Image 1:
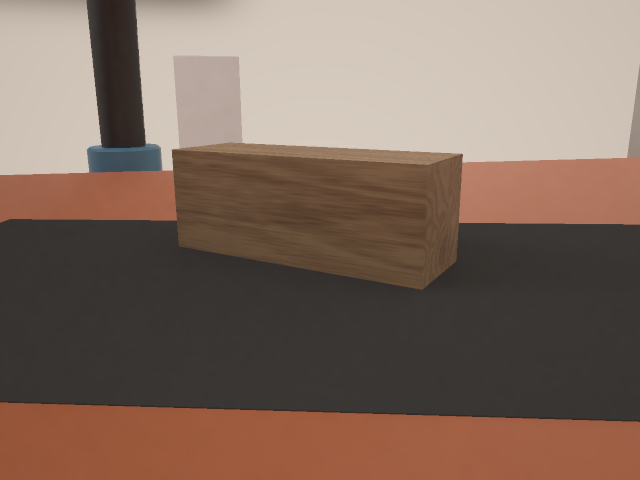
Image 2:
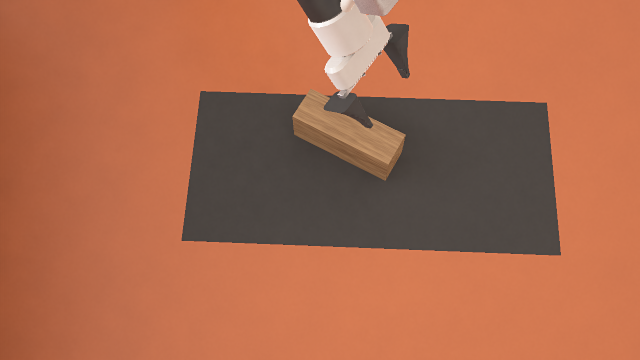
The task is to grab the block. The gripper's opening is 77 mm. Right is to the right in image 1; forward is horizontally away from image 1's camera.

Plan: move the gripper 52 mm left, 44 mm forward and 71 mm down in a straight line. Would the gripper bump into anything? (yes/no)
no
